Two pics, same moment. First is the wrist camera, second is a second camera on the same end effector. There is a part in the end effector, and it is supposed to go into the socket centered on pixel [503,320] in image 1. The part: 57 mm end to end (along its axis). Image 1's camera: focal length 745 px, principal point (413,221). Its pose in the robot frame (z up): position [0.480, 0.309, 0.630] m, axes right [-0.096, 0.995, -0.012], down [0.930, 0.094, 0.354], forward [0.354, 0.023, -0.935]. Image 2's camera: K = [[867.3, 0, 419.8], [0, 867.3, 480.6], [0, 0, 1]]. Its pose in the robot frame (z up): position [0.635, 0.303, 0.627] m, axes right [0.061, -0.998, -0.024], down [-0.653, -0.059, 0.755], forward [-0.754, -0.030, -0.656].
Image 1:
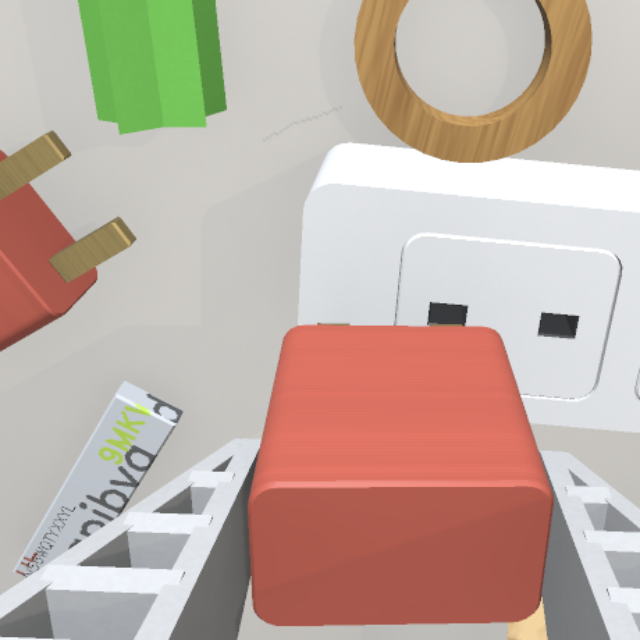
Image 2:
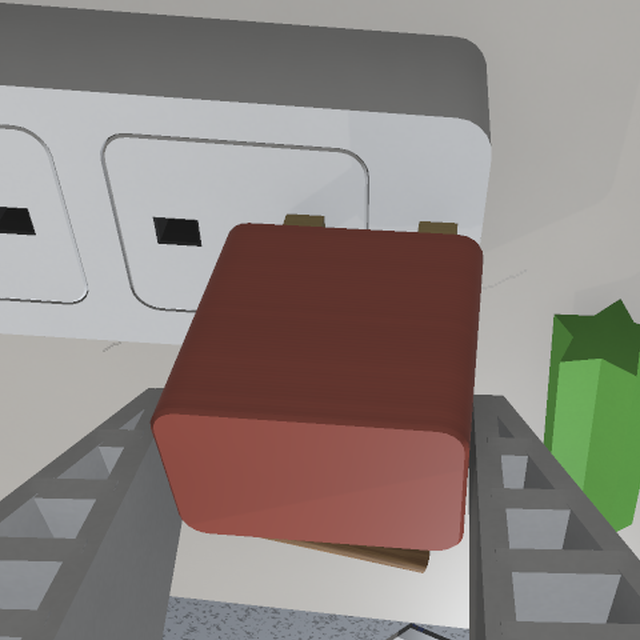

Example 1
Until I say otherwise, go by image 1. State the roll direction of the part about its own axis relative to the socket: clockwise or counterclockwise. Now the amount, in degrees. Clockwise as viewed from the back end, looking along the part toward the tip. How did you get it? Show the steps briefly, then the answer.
Across its tip, its midline runs from (317,330) to (461,332)
Matched to the socket, that would run from (317,327) to (460,335)
So it's rolled about 3° counterclockwise
=> 3° counterclockwise
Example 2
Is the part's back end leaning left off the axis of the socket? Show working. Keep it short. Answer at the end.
Tip at (389,331)
50 mm back along its center line: (398,516)
If it were straight, that would be at (374,515)
The difference has a component of 24.1 px right
At about 7.42 px/mm, that's 24.1 / 7.42 = 3.2 mm
Its back end leans asin(3.2 / 50) = 4° that way, so its tip points left
=> no
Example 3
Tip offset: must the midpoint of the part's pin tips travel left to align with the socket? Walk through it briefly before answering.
Tip at (389,331), socket at (503,320)
Gap along the axis ≈ 1.1 mm
Pushed straight in, it lands at (389,328)
Its miss has a component of 113.3 px left
Scale that way ≈ 5.06 px/mm
Offset = 113.3 / 5.06 = 22.4 mm
=> no
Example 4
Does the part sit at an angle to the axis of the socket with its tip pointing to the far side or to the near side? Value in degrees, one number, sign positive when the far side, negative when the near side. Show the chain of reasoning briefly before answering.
If it were straight, the part would be seen about 29° from end-on
It's seen about 30° from end-on
Its back end leans 30 - 29 = 1° to the far side, so its tip points to the near side
=> -1
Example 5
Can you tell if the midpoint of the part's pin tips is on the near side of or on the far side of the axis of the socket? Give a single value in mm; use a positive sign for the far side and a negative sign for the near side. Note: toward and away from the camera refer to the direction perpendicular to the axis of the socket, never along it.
+0.4
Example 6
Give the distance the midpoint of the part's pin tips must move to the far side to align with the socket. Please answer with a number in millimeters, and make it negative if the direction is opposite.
-0.4
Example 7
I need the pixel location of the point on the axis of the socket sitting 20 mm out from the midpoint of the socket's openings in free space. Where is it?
(514,376)
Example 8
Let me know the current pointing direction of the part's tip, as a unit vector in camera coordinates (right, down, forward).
[-0.05, -0.36, 0.93]
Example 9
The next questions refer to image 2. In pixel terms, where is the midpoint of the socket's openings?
(242,236)
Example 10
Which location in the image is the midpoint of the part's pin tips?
(372,227)
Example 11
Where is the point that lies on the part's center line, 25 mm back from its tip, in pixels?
(351,322)
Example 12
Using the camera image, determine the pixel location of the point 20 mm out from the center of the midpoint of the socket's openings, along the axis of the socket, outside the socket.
(222,309)
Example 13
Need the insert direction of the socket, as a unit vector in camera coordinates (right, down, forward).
[0.02, -0.75, 0.66]
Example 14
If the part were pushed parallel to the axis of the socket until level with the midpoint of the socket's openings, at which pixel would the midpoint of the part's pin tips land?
(372,223)
